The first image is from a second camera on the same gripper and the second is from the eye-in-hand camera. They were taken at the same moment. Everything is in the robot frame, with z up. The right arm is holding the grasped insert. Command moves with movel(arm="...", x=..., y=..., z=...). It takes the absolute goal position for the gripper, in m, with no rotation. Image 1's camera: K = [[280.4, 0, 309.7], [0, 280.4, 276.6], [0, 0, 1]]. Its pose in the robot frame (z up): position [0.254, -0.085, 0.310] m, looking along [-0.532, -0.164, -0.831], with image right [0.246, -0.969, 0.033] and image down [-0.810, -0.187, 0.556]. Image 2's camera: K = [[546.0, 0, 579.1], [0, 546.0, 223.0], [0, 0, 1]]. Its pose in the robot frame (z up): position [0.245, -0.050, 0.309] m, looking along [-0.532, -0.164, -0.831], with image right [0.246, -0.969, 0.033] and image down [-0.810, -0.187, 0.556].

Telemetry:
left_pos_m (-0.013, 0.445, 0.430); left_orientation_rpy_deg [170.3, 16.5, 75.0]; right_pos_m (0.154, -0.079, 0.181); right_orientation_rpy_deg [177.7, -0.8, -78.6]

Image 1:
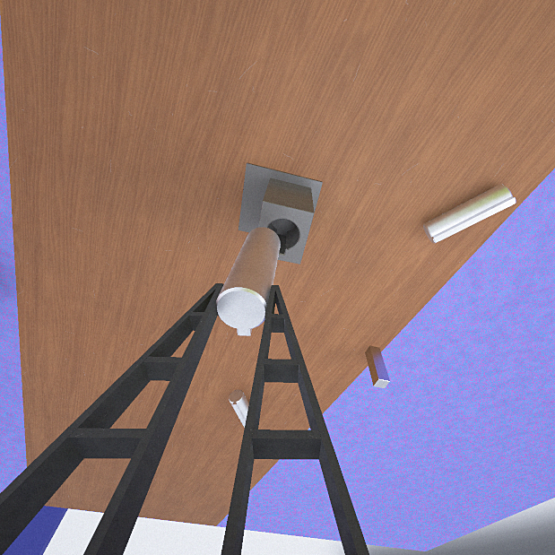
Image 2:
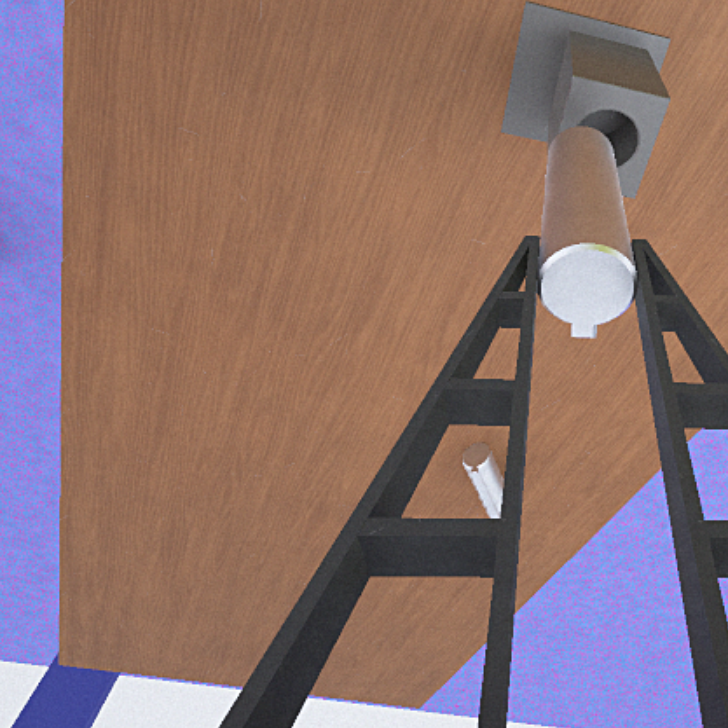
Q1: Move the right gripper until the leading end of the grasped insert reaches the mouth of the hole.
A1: movel(arm="right", x=0.148, y=-0.094, z=0.147)
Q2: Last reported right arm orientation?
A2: [177.7, -0.8, -78.6]
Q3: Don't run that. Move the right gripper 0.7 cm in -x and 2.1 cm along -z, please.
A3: movel(arm="right", x=0.147, y=-0.079, z=0.160)
